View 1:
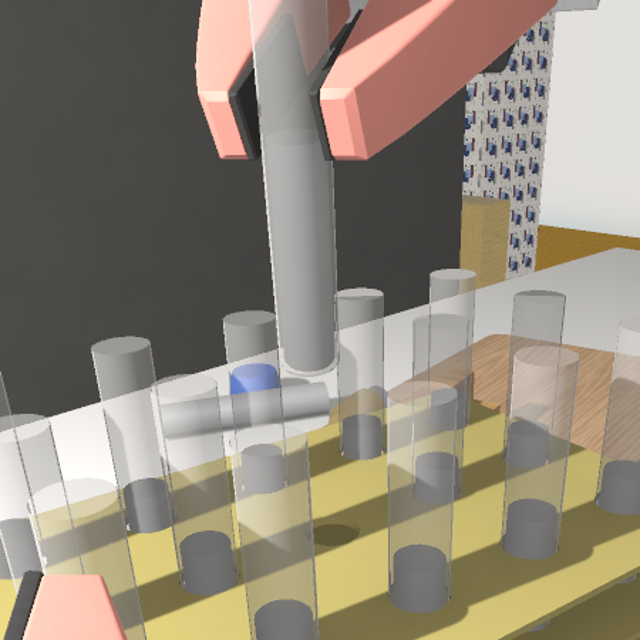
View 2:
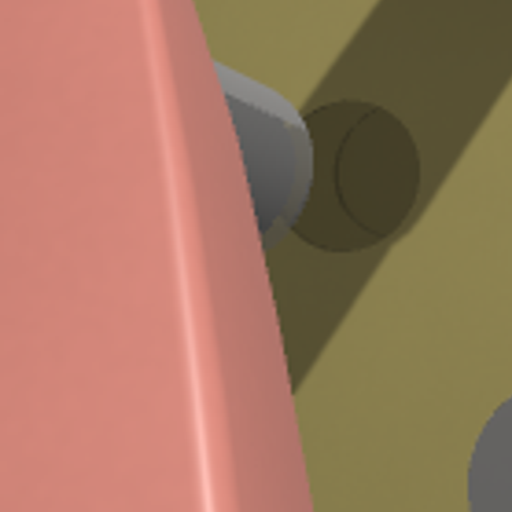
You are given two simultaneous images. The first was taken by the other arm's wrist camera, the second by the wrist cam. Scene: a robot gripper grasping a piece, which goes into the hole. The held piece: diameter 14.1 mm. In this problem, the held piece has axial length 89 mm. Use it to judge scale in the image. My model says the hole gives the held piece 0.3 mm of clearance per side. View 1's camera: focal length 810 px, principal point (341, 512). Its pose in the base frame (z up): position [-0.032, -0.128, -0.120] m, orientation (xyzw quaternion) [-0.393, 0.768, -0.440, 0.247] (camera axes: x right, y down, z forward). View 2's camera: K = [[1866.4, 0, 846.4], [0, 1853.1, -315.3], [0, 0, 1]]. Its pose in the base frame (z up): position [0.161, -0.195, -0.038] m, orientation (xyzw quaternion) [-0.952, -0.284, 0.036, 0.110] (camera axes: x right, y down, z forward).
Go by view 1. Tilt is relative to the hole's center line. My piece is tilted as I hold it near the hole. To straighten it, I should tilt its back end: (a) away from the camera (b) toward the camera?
a

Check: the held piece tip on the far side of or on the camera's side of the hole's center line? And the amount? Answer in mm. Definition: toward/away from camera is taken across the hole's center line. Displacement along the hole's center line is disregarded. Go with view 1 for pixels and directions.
0 mm
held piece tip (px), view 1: (310, 363)
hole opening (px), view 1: (332, 531)
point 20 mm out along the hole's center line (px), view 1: (329, 462)
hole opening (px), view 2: (346, 175)
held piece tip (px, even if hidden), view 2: (225, 175)
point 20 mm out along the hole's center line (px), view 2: (286, 182)
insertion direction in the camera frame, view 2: [0.01, 0.23, 0.97]
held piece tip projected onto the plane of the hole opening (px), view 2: (379, 162)
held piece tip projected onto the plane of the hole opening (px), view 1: (319, 531)
